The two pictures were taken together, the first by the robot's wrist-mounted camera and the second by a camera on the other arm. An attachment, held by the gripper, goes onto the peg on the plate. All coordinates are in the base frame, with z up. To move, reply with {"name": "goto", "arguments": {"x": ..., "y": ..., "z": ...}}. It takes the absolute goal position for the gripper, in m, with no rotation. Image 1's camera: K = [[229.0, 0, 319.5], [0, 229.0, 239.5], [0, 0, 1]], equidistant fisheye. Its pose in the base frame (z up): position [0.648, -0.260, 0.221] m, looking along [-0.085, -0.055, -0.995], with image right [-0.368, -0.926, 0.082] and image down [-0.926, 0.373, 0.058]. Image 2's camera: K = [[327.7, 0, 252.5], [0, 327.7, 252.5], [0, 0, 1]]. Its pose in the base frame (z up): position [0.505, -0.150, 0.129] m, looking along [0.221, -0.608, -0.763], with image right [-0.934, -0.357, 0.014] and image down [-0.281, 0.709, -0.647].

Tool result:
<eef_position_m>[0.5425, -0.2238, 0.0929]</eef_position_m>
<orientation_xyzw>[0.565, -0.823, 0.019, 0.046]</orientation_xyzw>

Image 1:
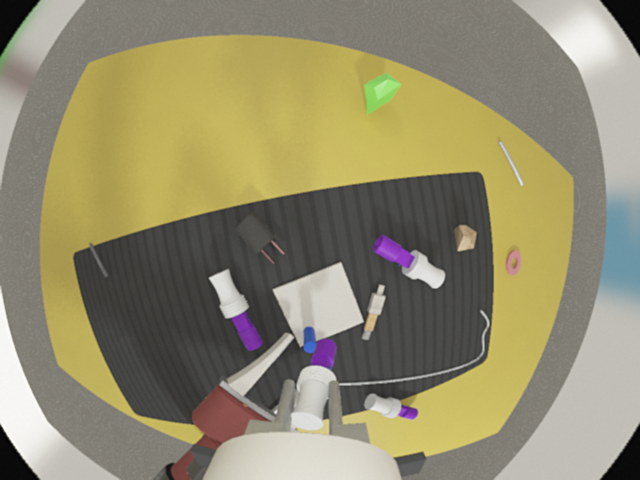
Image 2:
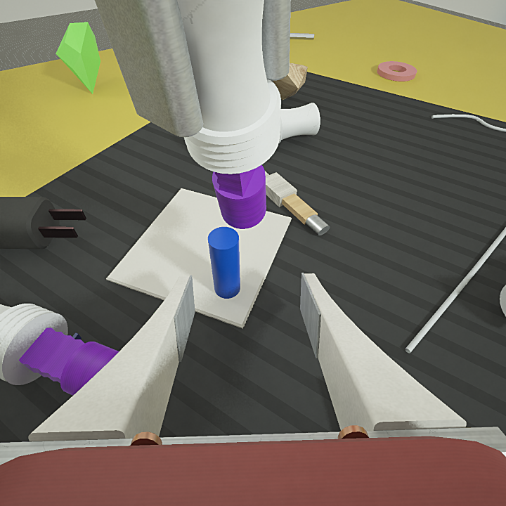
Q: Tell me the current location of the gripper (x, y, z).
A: [0.5425, -0.2238, 0.0929]
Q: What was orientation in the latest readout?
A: [0.565, -0.823, 0.019, 0.046]
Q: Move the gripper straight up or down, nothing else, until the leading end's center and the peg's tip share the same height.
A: {"name": "goto", "arguments": {"x": 0.5425, "y": -0.2238, "z": 0.0890}}
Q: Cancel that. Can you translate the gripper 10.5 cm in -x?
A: {"name": "goto", "arguments": {"x": 0.4375, "y": -0.2238, "z": 0.0929}}
